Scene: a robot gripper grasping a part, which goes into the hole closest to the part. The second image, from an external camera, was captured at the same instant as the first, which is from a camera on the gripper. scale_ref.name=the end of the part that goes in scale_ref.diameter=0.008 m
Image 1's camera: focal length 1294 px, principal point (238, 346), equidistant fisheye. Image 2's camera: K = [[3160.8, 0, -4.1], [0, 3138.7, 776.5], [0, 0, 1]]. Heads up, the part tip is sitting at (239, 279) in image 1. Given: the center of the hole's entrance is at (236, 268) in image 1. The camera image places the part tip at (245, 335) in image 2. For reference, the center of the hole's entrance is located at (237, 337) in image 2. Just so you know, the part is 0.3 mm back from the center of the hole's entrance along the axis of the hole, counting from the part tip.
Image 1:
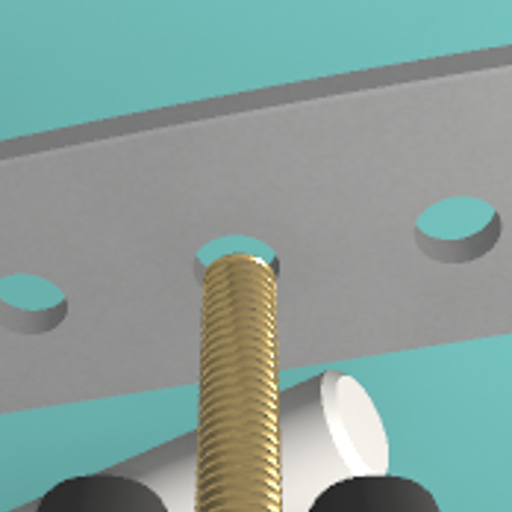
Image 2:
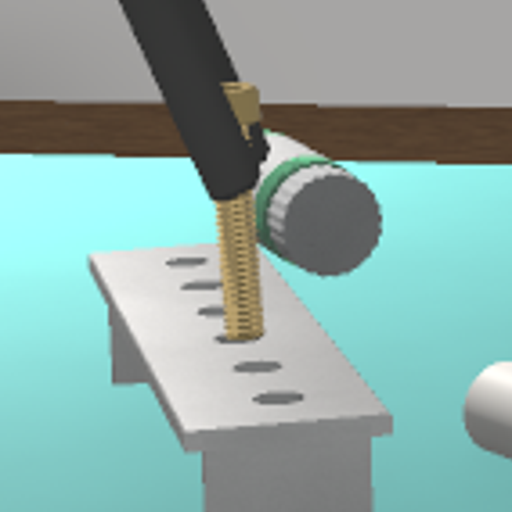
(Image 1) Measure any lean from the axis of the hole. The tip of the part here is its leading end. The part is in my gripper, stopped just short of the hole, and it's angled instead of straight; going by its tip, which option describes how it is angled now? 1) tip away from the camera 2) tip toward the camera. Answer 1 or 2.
1
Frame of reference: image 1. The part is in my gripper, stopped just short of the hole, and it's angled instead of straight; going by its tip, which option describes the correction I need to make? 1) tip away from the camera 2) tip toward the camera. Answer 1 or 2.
2
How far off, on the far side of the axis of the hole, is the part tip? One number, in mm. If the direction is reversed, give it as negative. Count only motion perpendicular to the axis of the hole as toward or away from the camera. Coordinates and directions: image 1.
1.4
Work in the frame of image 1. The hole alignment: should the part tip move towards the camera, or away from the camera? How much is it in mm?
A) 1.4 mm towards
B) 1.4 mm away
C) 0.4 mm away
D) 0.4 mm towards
A
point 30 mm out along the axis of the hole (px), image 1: (235, 496)
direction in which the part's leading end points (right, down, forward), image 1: [0.00, -0.70, 0.71]
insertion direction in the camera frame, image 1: [0.00, -0.73, 0.69]
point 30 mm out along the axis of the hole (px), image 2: (231, 183)
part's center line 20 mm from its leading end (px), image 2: (236, 233)
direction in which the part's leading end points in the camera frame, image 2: [0.11, 0.93, 0.36]
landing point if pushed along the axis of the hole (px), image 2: (245, 337)
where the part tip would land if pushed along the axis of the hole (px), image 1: (239, 277)
